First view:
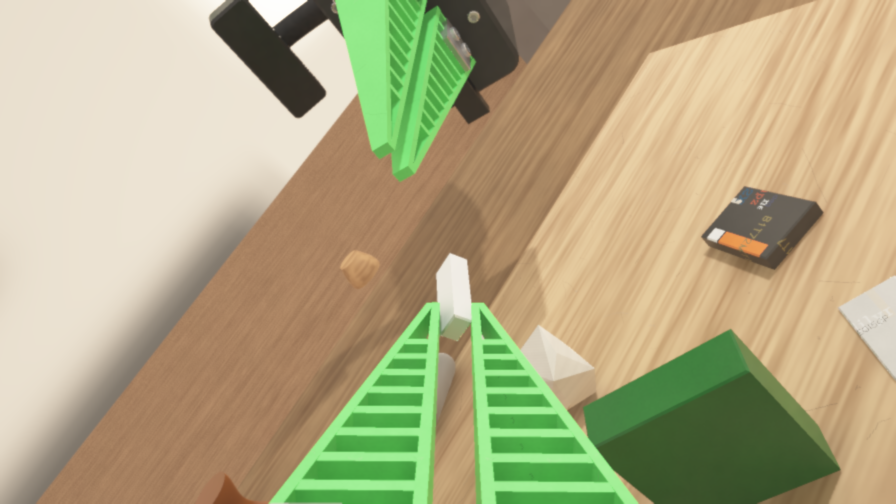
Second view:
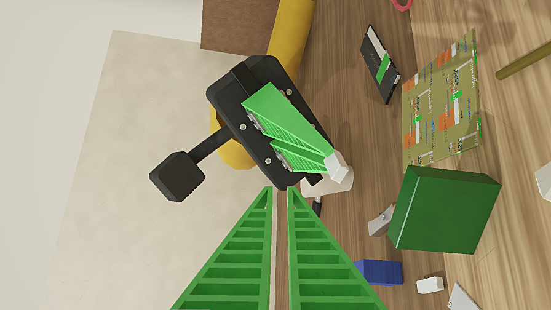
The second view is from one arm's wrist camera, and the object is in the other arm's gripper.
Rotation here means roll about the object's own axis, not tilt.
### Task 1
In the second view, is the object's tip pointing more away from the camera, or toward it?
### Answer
toward
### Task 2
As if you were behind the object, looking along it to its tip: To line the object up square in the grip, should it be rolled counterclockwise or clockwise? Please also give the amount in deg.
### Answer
28° counterclockwise
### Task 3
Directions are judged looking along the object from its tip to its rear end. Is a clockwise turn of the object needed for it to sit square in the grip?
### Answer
yes
